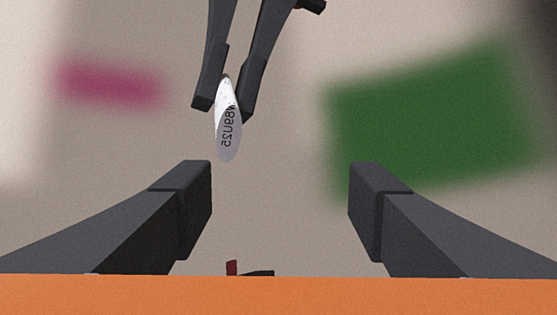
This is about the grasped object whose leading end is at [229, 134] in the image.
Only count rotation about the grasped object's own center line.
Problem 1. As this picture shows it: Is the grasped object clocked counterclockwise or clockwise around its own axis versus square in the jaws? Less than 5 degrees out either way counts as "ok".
Counterclockwise

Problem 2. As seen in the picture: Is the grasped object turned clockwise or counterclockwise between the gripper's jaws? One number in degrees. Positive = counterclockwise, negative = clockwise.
13

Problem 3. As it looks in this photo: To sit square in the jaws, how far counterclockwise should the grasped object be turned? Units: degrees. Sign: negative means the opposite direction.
-13
